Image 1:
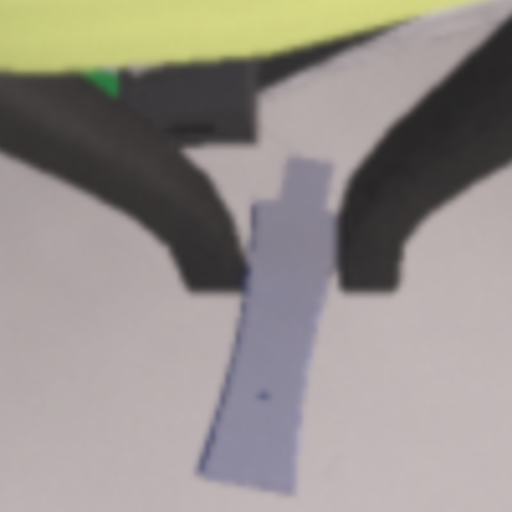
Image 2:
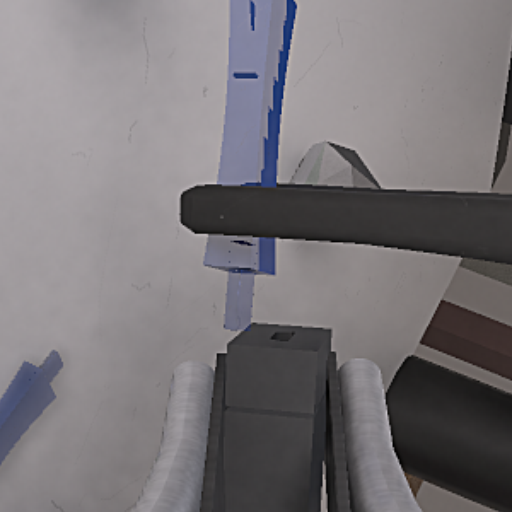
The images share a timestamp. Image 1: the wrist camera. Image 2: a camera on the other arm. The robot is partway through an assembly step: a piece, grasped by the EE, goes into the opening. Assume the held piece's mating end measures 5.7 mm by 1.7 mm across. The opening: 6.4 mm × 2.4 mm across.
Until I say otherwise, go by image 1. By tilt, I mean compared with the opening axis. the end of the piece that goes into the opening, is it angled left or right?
right
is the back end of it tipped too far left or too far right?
left
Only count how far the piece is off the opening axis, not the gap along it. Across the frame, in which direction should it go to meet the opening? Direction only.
left
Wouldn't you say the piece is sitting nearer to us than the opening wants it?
No
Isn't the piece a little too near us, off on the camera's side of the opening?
No
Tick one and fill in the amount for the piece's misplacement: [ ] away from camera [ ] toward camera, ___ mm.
Away from camera, 1 mm
